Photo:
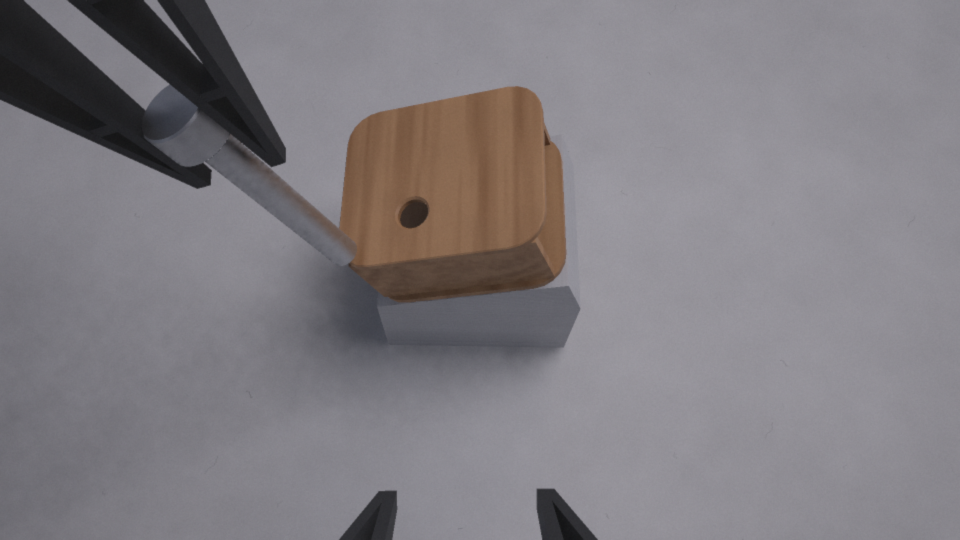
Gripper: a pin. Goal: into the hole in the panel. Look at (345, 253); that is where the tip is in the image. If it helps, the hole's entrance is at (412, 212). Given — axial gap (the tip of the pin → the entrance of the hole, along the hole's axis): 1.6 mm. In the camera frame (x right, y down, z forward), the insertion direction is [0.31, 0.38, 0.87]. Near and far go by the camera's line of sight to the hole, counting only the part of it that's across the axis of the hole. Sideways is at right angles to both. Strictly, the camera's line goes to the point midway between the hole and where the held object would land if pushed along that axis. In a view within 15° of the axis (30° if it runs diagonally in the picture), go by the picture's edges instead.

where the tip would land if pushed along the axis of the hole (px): (348, 255)
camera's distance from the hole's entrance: 21.8 cm

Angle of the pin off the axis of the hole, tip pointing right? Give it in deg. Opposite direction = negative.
1
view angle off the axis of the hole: 37°
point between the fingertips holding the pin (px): (241, 168)
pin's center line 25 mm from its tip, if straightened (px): (303, 216)
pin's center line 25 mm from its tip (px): (297, 214)
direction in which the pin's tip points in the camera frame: [0.38, 0.42, 0.83]
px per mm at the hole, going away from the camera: 2.6

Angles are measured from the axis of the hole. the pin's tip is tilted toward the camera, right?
yes

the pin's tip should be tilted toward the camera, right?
no
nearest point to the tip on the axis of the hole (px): (410, 210)

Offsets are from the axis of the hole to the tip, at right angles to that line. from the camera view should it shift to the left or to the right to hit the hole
to the right

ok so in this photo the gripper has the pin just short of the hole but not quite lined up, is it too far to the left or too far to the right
too far to the left
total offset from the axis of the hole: 24 mm
